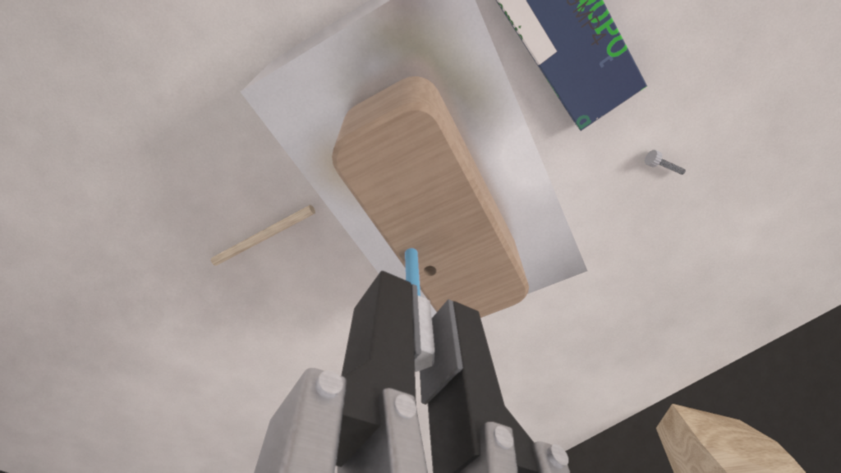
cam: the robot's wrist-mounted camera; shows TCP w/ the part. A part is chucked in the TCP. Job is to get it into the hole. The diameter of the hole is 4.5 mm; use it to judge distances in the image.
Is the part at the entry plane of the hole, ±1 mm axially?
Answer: yes
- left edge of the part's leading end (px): (404, 253)

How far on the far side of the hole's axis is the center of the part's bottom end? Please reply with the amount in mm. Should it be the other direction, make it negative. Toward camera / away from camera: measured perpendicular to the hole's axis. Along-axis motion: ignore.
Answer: -7.9

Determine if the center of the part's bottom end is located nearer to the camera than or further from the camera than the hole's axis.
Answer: nearer
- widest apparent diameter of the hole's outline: 13 px
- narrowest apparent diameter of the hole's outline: 10 px
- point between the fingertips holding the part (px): (417, 310)
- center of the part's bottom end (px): (411, 253)
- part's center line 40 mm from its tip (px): (416, 349)

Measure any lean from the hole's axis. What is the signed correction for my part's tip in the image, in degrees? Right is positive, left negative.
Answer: 2°

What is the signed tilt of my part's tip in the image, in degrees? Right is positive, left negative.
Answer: -2°
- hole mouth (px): (430, 270)
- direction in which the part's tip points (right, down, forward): [-0.05, -0.58, 0.81]
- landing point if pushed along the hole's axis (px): (411, 252)
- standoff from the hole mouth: 0.2 mm
